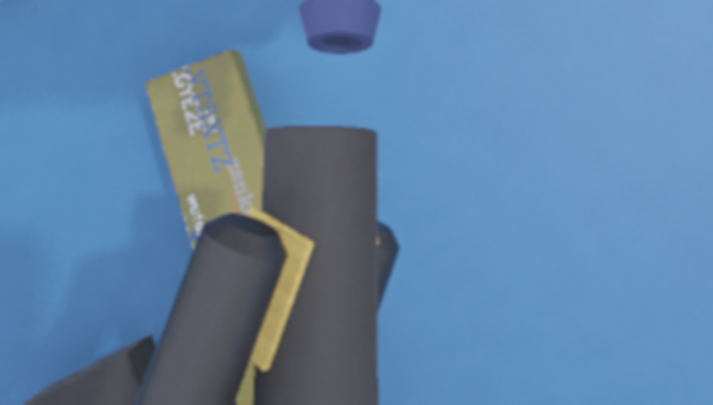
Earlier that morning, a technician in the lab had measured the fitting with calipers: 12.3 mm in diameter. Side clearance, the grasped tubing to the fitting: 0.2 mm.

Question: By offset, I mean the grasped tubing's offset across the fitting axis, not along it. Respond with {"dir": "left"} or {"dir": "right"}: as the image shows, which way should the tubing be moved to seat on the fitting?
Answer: {"dir": "right"}
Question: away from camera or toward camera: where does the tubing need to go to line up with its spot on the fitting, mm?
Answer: toward camera, 3.1 mm
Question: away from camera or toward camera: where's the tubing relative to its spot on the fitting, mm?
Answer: away from camera, 3.1 mm
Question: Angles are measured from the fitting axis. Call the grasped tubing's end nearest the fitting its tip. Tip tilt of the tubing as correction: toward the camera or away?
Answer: As correction, the tip should be tilted 8.9° away from the camera.
